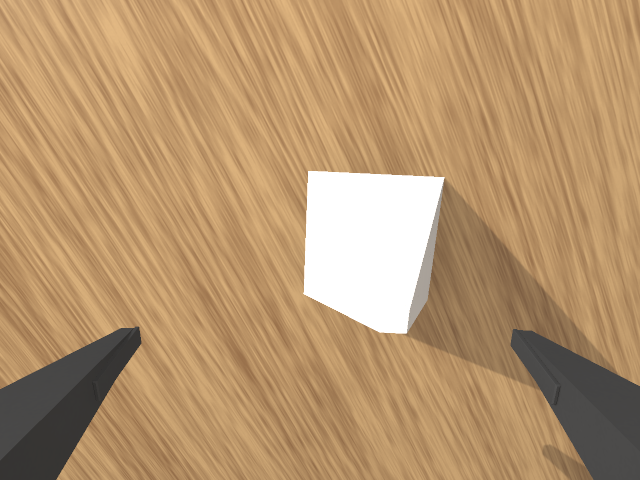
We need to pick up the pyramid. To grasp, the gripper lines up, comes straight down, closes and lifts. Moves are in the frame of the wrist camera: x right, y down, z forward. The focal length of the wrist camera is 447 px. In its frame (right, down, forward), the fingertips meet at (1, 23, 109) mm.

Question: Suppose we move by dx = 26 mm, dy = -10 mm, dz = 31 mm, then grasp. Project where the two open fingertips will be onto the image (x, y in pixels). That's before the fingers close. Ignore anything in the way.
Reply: (262, 281) and (550, 282)

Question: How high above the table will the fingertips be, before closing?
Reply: 49 mm

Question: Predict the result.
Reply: It's held firmly, and lifts cleanly.

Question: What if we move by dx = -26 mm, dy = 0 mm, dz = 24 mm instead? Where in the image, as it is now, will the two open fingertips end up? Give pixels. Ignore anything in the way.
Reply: (84, 317) and (387, 319)
